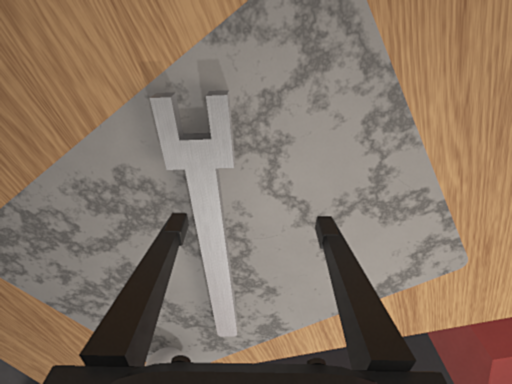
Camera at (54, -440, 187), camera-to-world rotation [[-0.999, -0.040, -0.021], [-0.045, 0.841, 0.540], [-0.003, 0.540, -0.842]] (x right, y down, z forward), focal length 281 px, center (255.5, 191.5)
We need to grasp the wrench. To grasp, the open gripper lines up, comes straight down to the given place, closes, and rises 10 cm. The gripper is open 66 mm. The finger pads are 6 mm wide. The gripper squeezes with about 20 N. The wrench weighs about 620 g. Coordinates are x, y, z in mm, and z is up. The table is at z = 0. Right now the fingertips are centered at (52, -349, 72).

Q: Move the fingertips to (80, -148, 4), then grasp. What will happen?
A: It swings in the fingers, since they grip too far from its center of mass.

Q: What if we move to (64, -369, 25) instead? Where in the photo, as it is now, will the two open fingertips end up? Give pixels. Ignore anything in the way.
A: (182, 145) and (288, 148)

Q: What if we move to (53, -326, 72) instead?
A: (190, 251) and (307, 253)

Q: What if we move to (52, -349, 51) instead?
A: (195, 196) and (309, 199)

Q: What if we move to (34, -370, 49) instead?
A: (228, 164) and (348, 167)

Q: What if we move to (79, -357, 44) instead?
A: (152, 177) and (264, 179)

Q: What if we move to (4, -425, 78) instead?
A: (301, 66) and (485, 71)

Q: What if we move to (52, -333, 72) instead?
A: (190, 242) and (310, 245)
